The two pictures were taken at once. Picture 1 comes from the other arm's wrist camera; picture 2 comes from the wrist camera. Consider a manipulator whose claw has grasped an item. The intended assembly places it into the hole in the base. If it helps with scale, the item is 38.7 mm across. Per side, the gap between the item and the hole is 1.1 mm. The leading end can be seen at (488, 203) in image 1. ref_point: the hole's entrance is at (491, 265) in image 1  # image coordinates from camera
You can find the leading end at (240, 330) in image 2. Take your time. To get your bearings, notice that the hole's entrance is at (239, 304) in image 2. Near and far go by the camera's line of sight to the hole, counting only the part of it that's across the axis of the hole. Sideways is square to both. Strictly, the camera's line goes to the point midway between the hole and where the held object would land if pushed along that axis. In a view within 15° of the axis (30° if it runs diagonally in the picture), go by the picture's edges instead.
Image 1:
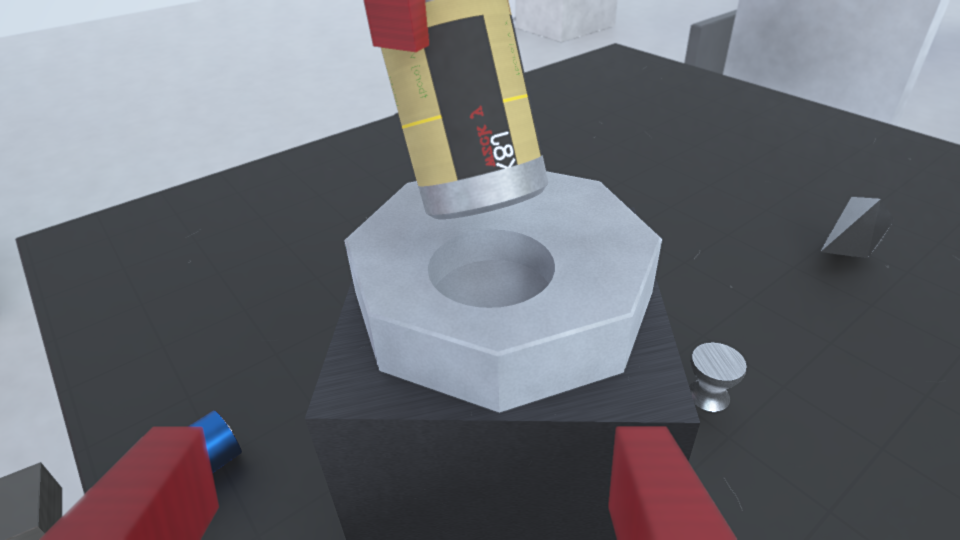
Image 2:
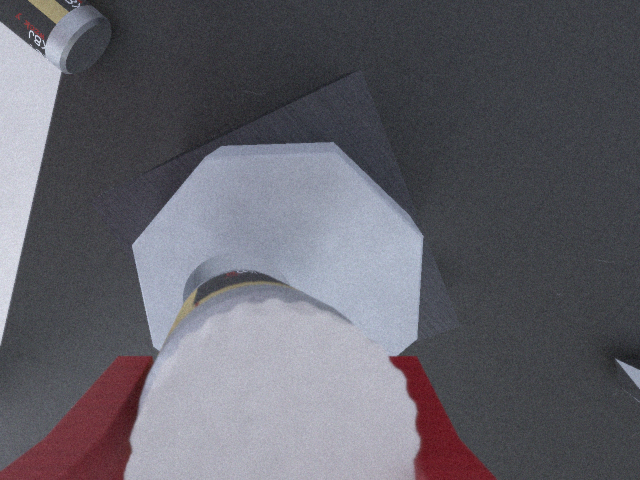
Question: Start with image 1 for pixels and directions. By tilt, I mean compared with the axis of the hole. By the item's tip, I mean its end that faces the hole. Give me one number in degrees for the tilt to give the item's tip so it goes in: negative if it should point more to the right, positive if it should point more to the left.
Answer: +12°
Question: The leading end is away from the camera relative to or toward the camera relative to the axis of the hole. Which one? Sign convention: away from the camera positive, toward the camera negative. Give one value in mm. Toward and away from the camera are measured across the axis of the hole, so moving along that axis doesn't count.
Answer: 4.9
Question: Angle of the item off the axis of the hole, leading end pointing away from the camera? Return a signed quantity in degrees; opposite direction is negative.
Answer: -24
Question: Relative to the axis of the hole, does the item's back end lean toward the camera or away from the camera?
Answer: Away
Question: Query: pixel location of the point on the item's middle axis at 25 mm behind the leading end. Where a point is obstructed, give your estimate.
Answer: (468, 122)
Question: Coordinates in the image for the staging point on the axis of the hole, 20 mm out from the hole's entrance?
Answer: (489, 213)
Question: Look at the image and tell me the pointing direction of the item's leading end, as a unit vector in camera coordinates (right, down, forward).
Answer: [0.24, 0.94, 0.23]
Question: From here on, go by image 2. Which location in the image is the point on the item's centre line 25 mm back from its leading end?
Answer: (246, 348)
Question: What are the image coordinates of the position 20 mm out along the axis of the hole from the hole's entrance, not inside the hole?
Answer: (227, 336)
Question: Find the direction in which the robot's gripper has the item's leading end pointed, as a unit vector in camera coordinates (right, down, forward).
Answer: [-0.26, 0.02, 0.97]
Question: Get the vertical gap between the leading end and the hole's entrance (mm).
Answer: 20.5
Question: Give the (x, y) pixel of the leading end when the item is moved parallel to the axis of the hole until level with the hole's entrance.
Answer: (250, 298)
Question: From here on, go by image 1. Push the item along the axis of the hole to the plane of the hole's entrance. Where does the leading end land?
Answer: (489, 256)
